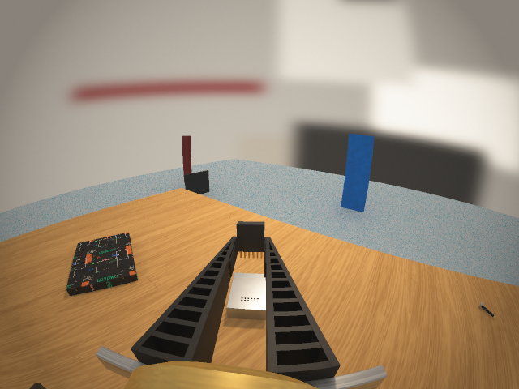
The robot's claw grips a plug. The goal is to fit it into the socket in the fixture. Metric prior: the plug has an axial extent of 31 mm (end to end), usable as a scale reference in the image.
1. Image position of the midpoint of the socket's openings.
[249, 299]
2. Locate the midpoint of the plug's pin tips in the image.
[251, 256]
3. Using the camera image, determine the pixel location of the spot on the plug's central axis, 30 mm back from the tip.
[250, 223]
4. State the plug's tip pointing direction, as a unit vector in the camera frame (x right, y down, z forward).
[0.00, 0.98, 0.19]
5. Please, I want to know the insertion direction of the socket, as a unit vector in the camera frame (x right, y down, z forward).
[-0.02, 0.95, 0.30]
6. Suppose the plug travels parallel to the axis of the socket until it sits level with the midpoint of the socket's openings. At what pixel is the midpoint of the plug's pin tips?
[251, 310]
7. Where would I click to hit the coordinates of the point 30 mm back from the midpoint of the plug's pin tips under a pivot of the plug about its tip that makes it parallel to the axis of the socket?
[251, 225]
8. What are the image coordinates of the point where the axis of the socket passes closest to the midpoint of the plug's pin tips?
[249, 246]
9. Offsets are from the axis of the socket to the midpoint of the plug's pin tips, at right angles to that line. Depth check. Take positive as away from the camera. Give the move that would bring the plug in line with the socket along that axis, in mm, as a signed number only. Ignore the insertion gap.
+16.7
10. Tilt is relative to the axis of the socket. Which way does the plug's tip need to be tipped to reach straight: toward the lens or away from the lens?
Away from the lens, by 7°.
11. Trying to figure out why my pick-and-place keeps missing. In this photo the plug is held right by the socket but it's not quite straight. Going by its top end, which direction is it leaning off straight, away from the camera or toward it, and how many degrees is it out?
Away from the camera, 7°
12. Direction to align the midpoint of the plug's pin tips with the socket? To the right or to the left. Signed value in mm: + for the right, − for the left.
-1.6
